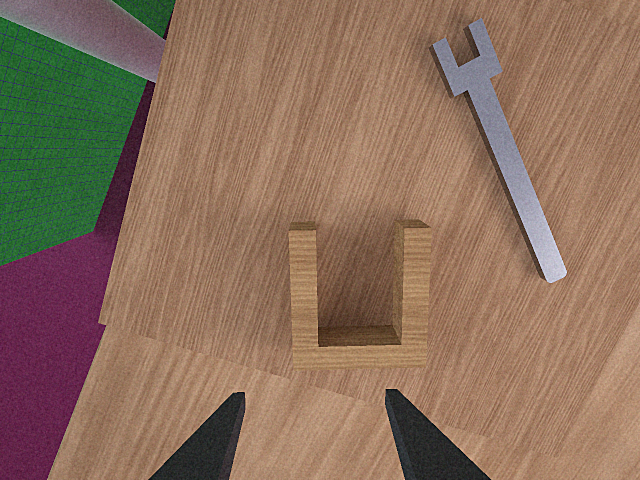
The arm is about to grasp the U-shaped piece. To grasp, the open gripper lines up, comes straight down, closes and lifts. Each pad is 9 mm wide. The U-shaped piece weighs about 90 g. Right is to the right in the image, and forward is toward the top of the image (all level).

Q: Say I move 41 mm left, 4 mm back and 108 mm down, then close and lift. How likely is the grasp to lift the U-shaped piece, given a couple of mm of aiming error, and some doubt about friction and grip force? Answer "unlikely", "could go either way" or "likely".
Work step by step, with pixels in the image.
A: Open fingertips: (211, 314) and (300, 312)
Their height above the table: 21 mm
Way in: a finger hits the U-shaped piece at (299, 314).
Answer: unlikely

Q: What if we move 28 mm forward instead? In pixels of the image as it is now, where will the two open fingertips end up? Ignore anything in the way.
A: (242, 342) and (387, 339)

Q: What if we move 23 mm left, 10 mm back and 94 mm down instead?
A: (233, 330) and (326, 328)

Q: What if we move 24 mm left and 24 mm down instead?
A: (205, 371) and (330, 368)

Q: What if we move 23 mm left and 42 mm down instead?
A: (215, 353) and (330, 351)

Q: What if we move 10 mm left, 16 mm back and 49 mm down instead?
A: (242, 375) and (352, 372)

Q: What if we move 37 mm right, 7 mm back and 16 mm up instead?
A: (330, 436) and (480, 433)

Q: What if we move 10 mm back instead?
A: (246, 418) and (384, 415)
